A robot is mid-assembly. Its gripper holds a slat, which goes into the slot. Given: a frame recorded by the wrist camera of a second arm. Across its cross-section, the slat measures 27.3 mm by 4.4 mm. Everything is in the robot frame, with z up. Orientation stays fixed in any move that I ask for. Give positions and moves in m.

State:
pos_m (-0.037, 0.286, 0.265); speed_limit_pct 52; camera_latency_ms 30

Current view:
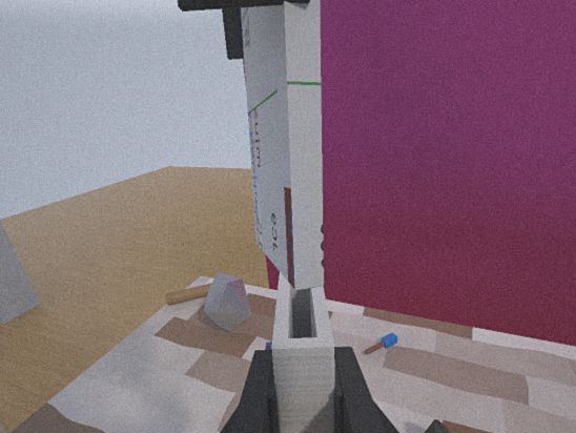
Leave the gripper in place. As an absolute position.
(-0.037, 0.286, 0.265)
